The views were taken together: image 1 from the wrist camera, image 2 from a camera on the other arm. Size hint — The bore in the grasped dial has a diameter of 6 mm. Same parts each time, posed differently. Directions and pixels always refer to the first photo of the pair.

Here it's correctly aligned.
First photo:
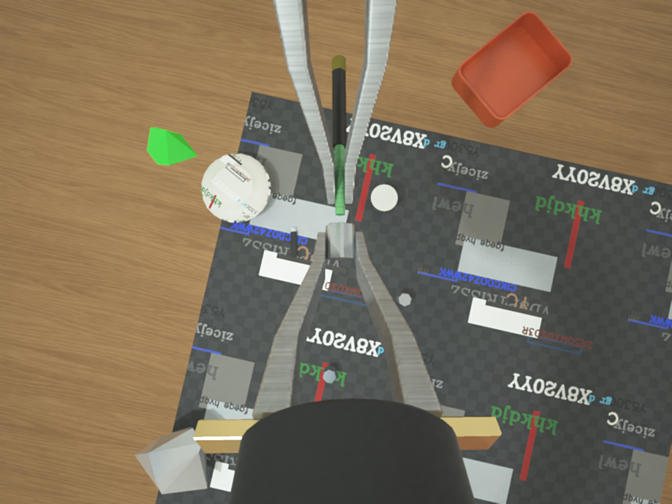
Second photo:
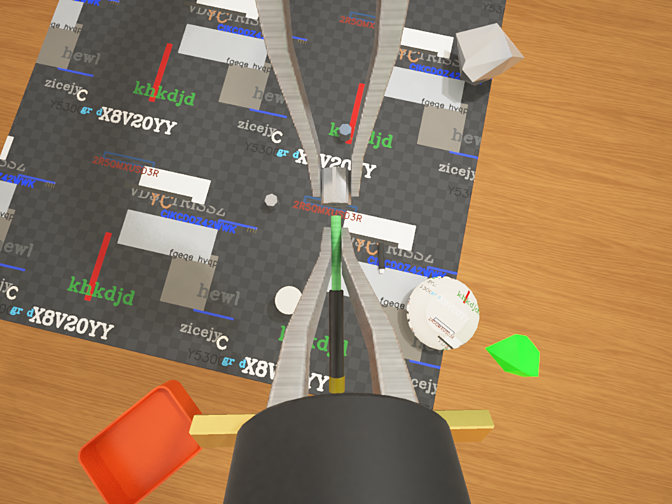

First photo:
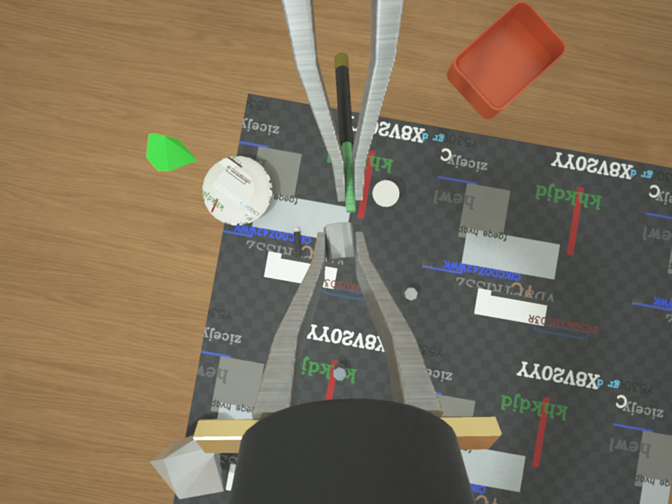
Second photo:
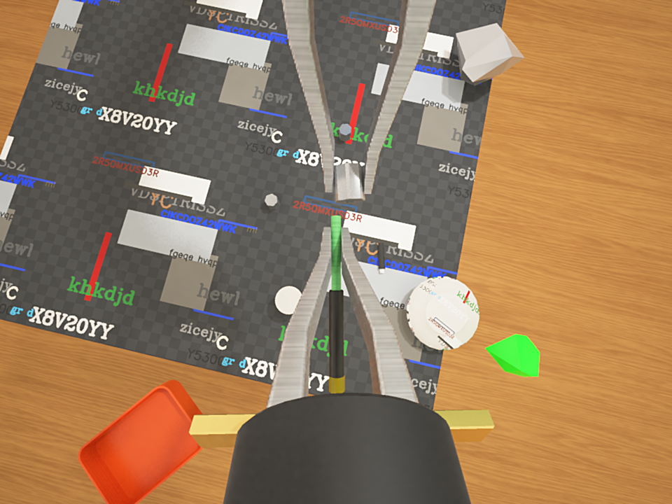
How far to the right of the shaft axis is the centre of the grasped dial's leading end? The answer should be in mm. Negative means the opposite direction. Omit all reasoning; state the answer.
-8.2
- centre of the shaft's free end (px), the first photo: (350, 211)
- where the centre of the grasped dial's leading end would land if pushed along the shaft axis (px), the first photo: (337, 211)
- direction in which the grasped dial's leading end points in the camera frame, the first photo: [-0.12, -0.99, 0.12]

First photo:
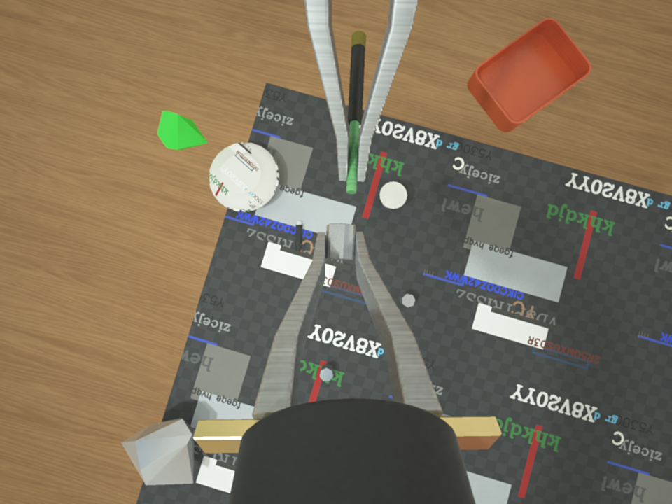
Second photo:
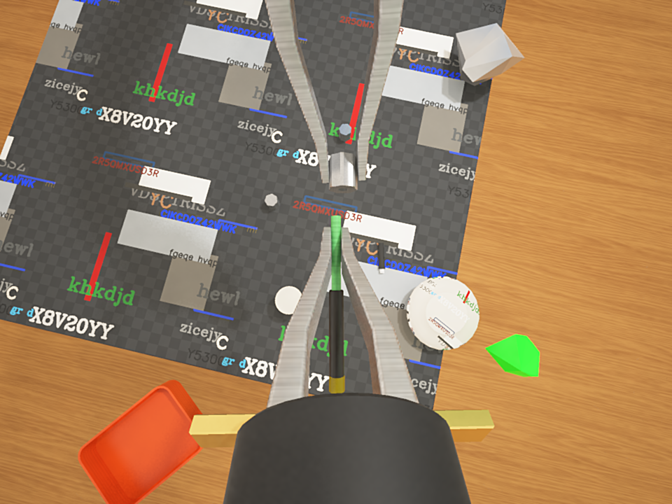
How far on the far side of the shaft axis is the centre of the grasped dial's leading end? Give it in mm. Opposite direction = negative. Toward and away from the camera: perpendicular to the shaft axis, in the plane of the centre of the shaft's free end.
9.0
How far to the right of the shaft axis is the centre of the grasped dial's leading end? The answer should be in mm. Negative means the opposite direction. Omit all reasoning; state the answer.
-4.6
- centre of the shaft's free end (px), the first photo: (351, 192)
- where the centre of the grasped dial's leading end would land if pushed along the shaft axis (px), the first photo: (343, 197)
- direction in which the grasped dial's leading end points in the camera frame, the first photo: [0.06, -1.00, 0.08]

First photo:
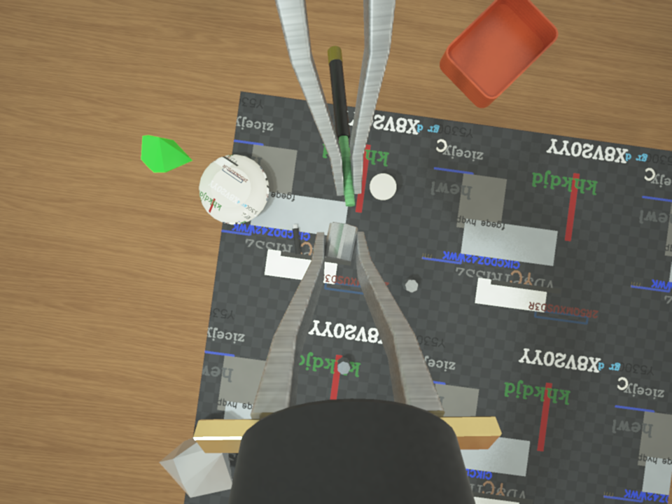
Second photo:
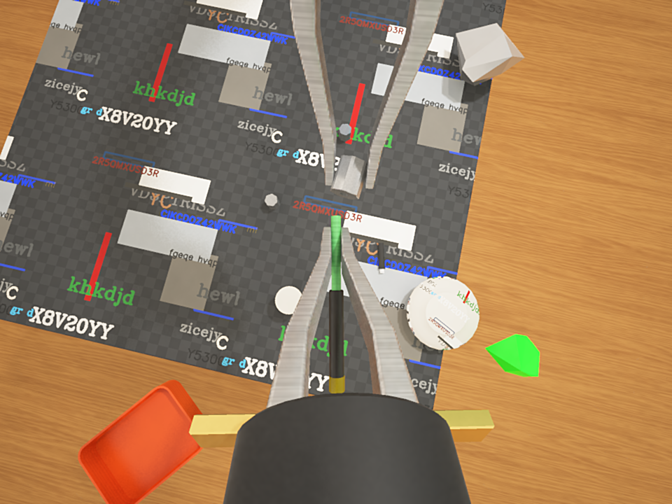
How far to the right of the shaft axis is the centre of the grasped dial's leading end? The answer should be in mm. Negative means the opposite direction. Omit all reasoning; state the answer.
-4.8
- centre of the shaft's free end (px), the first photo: (350, 205)
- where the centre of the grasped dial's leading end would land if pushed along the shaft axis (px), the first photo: (342, 205)
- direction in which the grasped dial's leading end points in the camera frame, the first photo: [0.21, -0.98, 0.08]

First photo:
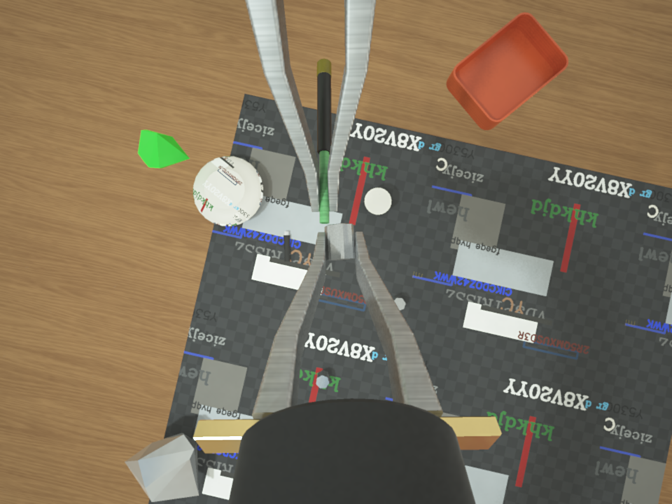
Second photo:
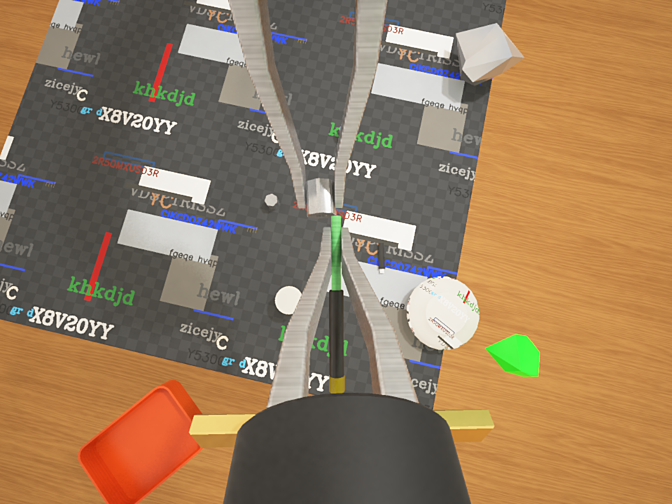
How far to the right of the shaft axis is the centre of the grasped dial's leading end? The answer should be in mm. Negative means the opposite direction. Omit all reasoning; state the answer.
8.6
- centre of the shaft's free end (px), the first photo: (324, 222)
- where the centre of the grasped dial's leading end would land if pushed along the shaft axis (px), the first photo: (339, 224)
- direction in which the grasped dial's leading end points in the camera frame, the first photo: [-0.06, -1.00, 0.06]
